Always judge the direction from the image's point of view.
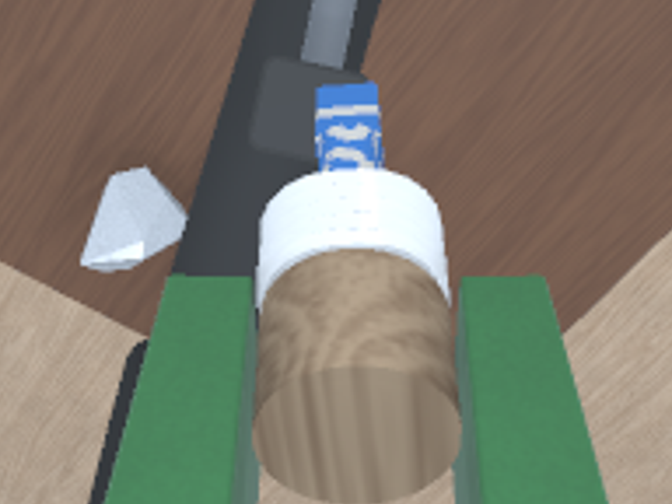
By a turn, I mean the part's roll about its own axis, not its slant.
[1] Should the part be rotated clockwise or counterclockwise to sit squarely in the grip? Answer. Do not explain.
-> Clockwise
